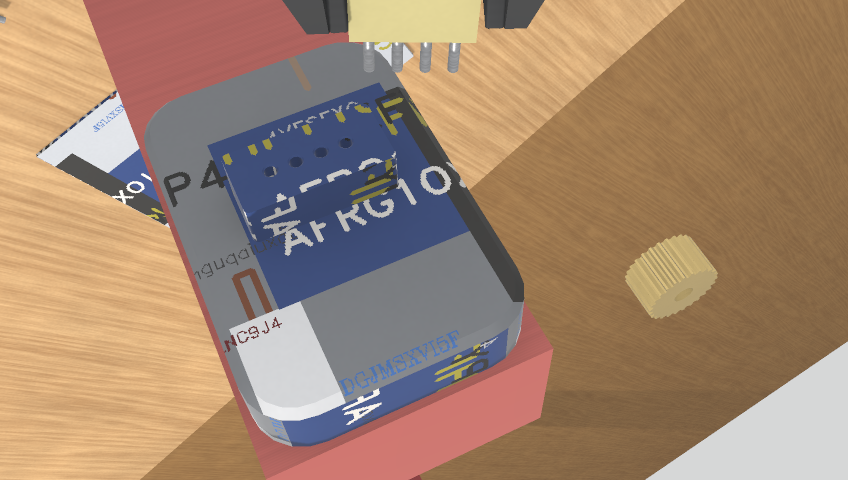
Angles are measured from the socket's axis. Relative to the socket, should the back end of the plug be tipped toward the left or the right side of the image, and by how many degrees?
Toward the left side, 4 degrees

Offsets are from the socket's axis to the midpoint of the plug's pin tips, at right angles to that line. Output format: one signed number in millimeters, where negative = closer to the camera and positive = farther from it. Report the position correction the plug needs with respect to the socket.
-4.7

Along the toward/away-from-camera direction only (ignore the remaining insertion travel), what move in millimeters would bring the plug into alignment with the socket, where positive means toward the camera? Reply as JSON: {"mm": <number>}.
{"mm": 4.7}

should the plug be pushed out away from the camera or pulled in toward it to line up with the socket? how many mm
pulled in toward the camera, 4.7 mm

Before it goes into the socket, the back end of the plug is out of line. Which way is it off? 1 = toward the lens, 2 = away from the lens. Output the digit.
1

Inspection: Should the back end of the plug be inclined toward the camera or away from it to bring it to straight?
The back end should be inclined 2° away from the camera.

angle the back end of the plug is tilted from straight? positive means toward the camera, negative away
+2°

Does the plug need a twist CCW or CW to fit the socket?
It needs a 24° twist CCW.

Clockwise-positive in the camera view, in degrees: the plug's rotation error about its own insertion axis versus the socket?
24°

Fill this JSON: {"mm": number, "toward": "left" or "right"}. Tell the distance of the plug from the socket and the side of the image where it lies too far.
{"mm": 14.5, "toward": "right"}

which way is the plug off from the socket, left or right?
right

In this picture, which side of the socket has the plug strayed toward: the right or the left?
It has strayed toward the right.
